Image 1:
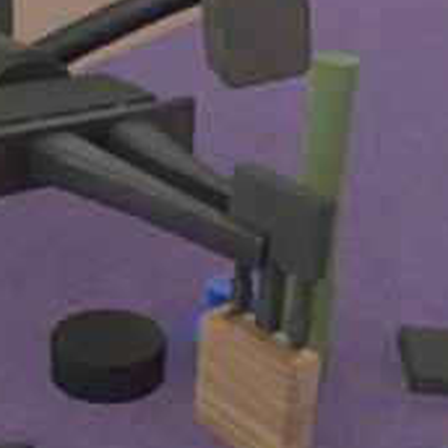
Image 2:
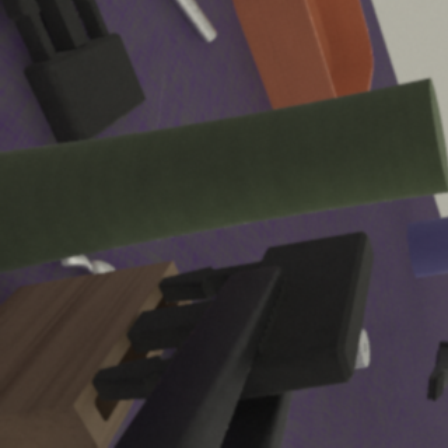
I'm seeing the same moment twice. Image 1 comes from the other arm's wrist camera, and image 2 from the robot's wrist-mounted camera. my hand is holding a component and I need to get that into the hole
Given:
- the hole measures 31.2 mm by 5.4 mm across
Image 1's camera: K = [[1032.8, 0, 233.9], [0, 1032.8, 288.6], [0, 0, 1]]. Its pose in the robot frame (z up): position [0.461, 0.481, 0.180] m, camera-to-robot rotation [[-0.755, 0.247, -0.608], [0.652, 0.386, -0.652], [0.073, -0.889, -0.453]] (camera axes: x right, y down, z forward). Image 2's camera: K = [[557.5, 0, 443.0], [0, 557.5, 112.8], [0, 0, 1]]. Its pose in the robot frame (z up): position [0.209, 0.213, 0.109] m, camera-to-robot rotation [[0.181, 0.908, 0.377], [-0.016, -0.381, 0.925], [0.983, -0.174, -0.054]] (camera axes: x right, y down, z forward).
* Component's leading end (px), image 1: (267, 329)
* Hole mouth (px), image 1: (259, 334)
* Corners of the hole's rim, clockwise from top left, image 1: (217, 314), (231, 309), (304, 355), (290, 360)
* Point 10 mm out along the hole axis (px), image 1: (262, 303)
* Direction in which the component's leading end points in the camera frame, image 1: [-0.08, 0.89, 0.44]
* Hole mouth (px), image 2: (142, 344)
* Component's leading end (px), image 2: (137, 332)
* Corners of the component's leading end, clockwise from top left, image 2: (164, 276), (172, 294), (103, 402), (90, 382)
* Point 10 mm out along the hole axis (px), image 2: (191, 336)
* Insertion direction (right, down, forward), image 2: [-0.98, 0.17, 0.05]
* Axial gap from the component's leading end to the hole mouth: 0.3 mm
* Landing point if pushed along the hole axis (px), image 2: (135, 332)
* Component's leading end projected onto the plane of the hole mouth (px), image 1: (267, 330)
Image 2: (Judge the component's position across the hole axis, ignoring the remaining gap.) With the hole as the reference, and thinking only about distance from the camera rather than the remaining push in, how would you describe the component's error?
Closer to the camera than the target
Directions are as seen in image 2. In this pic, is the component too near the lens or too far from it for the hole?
Too near
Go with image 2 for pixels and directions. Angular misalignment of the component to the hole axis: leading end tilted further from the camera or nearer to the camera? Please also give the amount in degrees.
1 degree further
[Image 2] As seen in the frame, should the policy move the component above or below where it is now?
Below
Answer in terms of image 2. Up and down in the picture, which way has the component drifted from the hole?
Up
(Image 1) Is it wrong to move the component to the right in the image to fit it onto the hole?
Yes
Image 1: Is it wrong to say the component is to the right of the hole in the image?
No
